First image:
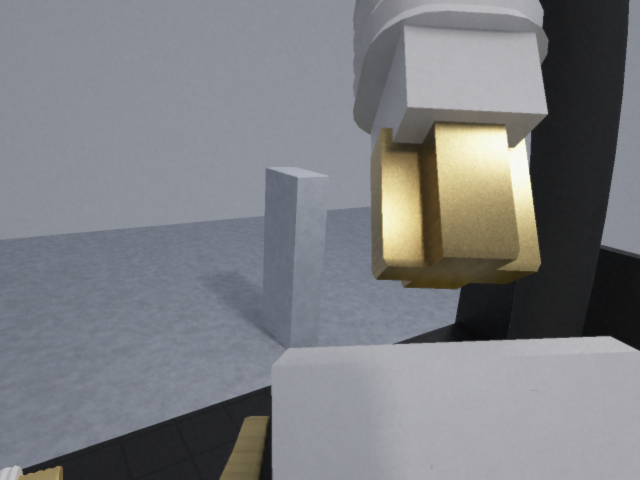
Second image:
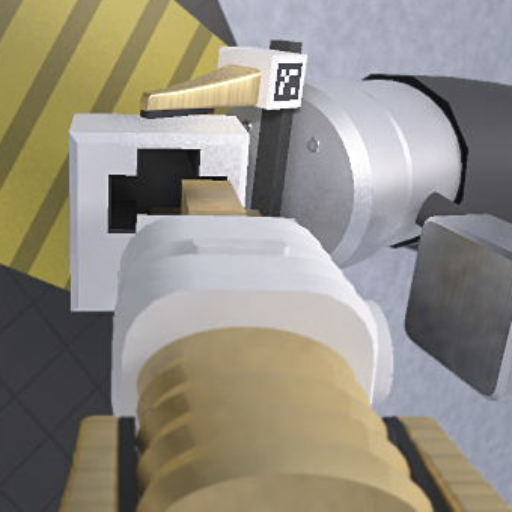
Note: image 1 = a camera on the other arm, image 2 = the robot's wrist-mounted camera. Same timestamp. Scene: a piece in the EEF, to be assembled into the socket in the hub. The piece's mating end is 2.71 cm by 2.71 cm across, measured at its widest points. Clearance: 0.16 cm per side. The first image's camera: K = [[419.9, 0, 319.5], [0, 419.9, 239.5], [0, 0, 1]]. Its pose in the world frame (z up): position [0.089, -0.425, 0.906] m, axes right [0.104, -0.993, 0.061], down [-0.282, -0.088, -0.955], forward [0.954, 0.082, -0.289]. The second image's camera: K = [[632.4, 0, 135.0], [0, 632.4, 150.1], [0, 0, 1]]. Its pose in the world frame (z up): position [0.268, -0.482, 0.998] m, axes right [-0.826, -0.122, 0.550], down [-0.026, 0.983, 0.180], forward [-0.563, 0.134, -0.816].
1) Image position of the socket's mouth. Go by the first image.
(453, 343)
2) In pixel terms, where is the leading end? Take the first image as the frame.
(451, 275)
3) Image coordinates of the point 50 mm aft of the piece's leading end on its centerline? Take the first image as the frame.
(435, 49)
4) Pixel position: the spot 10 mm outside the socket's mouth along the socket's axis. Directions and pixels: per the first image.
(447, 291)
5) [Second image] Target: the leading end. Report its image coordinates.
(202, 229)
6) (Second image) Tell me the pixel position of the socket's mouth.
(166, 205)
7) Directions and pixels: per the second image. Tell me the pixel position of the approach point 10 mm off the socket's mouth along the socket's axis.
(169, 219)
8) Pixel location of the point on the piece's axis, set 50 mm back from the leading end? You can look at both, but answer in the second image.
(229, 325)
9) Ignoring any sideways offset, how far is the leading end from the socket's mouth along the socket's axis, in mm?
11.8 mm
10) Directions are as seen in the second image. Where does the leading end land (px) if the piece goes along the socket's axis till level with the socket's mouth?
(197, 212)
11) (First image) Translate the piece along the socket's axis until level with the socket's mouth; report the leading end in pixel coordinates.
(459, 342)
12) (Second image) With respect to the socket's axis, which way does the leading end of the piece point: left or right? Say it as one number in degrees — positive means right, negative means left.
1
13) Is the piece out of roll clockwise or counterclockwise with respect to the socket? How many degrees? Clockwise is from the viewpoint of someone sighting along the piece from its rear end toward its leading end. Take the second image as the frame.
0°
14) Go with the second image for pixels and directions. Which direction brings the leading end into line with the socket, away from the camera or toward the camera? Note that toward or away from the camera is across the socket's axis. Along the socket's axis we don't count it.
Toward
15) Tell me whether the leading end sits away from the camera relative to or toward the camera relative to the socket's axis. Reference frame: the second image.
Away
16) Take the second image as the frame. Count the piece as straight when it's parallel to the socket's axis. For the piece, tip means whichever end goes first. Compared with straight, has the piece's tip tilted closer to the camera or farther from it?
Farther from the camera.
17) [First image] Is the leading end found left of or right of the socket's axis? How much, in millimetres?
Right, 0.9 mm
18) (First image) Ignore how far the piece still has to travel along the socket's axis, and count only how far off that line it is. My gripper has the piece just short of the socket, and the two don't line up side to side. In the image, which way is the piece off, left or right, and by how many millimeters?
Right, 0.9 mm
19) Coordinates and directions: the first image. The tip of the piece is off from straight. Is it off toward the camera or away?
toward
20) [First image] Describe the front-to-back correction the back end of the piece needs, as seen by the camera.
Leaning toward the camera
